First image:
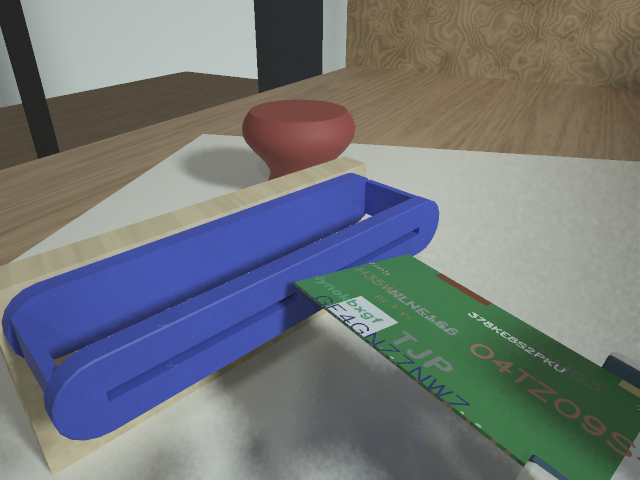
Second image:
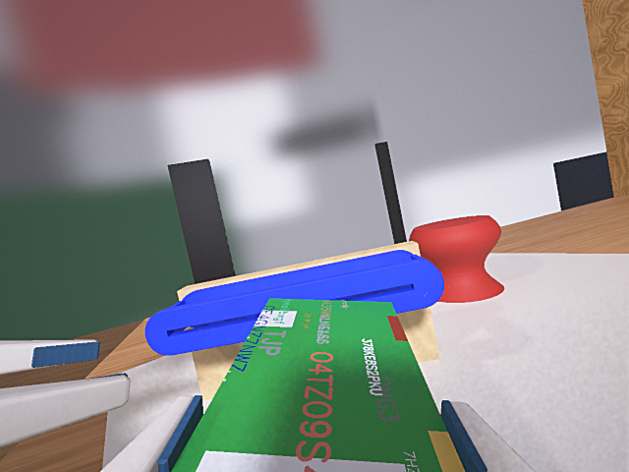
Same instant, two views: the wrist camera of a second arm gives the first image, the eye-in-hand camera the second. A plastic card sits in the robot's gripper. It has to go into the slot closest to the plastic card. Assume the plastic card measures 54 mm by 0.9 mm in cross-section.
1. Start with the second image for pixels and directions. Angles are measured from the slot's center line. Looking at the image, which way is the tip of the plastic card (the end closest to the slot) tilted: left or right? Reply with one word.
right
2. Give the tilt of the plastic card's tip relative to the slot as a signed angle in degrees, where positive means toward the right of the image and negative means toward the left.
+2°
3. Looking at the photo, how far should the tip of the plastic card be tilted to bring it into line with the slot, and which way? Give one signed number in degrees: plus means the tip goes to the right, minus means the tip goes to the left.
-2°
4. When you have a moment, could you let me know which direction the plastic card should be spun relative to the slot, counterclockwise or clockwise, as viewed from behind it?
Counterclockwise
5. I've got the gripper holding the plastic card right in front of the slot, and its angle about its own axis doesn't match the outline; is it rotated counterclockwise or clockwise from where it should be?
It's rotated 12° clockwise from where it should be.
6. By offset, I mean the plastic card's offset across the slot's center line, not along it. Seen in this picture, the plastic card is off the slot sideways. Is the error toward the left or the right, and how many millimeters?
Toward the left, 10 mm
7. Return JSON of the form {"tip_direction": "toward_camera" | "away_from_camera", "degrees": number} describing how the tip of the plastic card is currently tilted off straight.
{"tip_direction": "toward_camera", "degrees": 5}
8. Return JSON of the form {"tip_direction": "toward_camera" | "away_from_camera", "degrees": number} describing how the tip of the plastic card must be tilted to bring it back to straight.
{"tip_direction": "away_from_camera", "degrees": 5}
